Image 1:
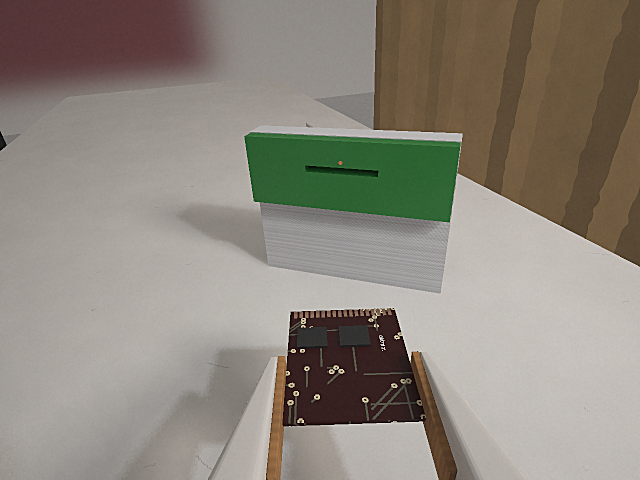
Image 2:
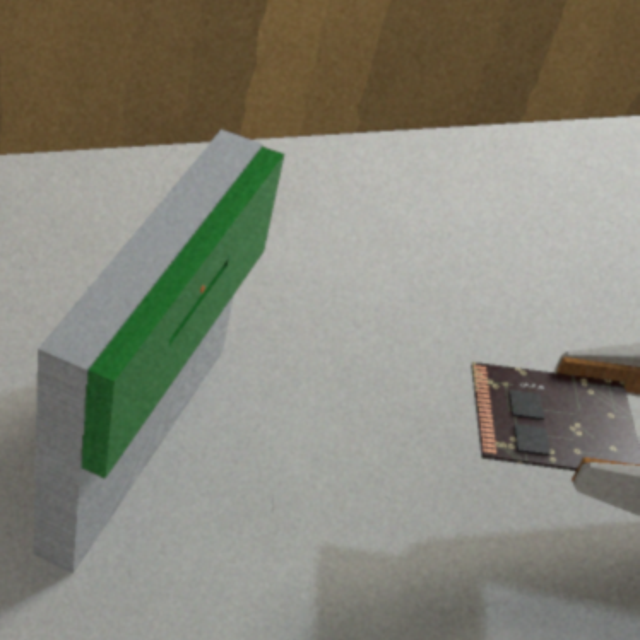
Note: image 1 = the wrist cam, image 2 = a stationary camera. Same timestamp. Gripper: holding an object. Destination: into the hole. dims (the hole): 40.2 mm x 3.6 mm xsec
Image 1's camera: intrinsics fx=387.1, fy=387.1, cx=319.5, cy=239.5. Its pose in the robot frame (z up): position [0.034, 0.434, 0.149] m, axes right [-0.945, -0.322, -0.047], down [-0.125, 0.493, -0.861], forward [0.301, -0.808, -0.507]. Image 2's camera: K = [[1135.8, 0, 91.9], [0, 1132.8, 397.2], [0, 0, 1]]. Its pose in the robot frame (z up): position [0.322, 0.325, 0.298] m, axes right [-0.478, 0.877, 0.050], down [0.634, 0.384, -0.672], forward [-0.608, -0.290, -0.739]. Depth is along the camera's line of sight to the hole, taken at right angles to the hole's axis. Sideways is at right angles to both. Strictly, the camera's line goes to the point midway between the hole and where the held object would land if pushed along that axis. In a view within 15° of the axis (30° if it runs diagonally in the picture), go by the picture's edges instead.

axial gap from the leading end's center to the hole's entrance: 82.1 mm
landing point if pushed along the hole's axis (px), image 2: [223, 308]
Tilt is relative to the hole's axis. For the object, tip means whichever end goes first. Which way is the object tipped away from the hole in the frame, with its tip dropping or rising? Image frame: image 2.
dropping
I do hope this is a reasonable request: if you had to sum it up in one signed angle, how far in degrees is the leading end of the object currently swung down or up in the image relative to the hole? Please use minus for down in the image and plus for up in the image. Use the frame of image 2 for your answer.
-14°
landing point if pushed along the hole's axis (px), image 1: [384, 213]
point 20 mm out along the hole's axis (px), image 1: [329, 185]
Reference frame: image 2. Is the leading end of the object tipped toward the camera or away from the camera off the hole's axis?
toward
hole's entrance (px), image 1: [340, 171]
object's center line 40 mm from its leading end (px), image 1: [352, 404]
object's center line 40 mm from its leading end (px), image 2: [614, 426]
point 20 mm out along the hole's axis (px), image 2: [263, 325]
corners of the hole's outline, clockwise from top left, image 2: [228, 257], [227, 266], [168, 347], [170, 338]
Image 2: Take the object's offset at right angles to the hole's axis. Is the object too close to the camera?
No.
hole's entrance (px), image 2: [199, 300]
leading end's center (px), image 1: [342, 311]
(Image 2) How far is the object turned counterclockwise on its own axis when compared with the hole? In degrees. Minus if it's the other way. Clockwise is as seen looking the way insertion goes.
-1
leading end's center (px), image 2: [476, 408]
